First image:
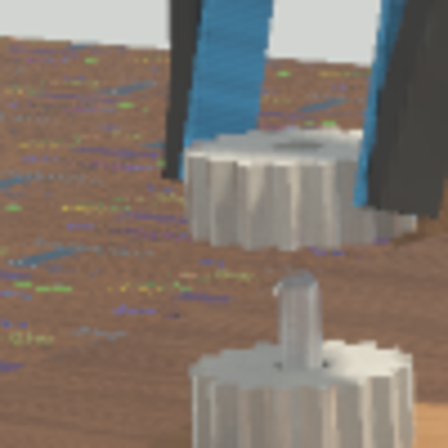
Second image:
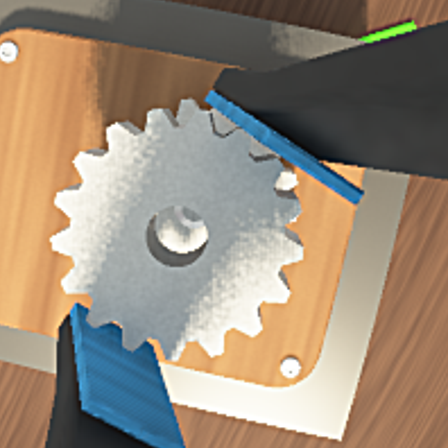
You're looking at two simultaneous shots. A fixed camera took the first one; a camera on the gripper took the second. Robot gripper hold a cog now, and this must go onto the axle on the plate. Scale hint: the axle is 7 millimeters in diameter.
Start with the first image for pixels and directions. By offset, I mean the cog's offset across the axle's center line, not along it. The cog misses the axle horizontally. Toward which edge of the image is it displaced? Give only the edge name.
right

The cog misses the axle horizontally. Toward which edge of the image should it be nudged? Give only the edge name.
left

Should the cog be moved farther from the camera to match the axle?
Yes

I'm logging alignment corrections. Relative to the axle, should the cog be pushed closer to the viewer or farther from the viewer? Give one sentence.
It should be pushed farther from the viewer.
